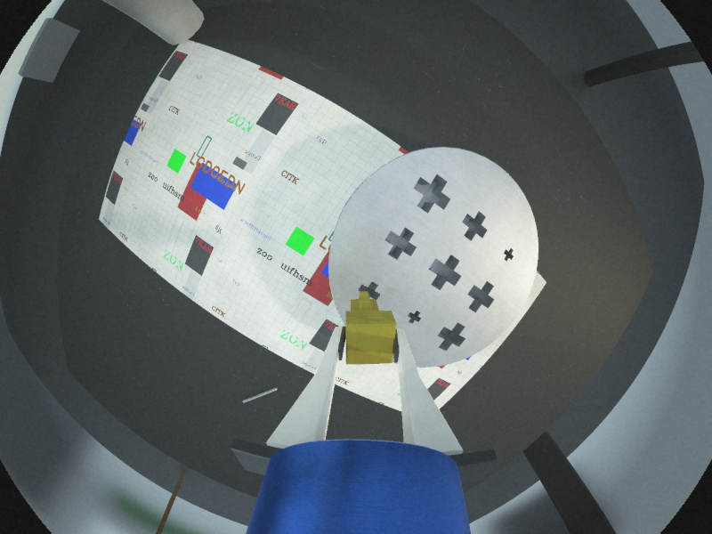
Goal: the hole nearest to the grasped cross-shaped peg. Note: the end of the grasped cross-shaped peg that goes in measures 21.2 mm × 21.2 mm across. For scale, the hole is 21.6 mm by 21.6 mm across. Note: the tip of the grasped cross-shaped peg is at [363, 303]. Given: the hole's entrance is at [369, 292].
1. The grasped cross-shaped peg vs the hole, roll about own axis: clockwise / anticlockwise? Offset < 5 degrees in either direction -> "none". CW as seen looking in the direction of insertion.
Anticlockwise
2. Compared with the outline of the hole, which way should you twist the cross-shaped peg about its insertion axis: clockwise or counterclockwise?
Twist it clockwise.
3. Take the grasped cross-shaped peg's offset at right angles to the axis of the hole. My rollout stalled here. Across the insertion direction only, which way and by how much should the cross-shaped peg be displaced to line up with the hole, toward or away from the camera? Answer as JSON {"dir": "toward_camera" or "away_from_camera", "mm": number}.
{"dir": "away_from_camera", "mm": 6.9}
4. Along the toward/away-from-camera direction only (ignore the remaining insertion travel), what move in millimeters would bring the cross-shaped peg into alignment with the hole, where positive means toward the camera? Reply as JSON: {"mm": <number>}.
{"mm": -6.9}
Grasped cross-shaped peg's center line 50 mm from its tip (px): [368, 333]
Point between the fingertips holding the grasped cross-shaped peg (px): [369, 332]
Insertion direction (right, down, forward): [-0.05, -0.27, 0.96]
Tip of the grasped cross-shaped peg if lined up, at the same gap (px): [373, 308]
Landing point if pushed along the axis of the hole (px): [360, 287]
